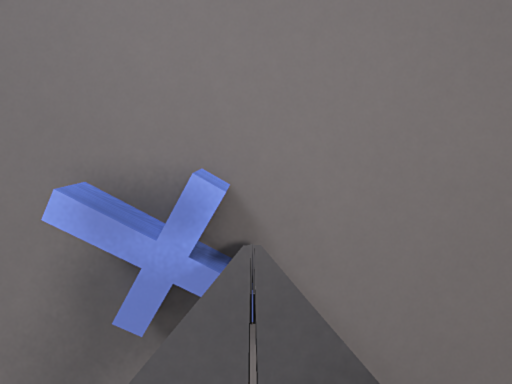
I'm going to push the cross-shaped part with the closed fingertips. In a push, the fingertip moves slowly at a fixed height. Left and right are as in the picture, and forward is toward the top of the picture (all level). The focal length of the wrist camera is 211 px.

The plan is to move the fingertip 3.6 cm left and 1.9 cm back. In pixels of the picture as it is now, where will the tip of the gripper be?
(184, 288)

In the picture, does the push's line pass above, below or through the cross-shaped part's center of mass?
Below it

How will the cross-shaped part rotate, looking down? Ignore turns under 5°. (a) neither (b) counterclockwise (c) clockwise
c

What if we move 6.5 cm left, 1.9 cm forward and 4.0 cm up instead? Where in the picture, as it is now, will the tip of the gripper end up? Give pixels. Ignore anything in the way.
(40, 269)

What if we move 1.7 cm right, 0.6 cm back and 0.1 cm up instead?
(285, 267)

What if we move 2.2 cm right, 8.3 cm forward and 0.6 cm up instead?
(307, 73)

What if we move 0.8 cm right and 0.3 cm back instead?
(268, 261)
